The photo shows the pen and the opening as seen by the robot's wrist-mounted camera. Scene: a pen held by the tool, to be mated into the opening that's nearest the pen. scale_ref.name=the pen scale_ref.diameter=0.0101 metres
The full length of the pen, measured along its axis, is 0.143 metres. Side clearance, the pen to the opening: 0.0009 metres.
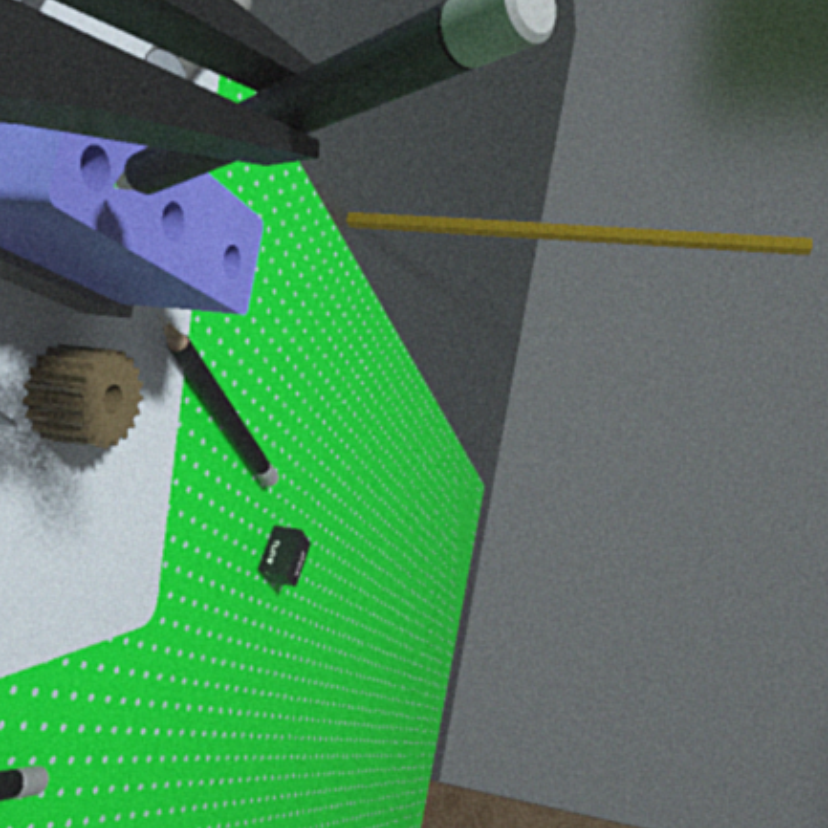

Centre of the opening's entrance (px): (95, 168)
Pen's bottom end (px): (114, 186)
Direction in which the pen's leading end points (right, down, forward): [-0.69, -0.01, 0.73]
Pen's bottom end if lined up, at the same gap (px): (115, 168)
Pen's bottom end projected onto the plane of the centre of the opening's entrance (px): (95, 185)

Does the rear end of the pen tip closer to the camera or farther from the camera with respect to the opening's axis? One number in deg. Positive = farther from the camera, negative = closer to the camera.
-31

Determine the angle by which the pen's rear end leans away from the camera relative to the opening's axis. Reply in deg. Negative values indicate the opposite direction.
-31

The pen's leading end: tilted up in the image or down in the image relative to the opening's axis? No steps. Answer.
Down

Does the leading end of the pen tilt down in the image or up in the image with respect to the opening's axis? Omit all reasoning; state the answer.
Down
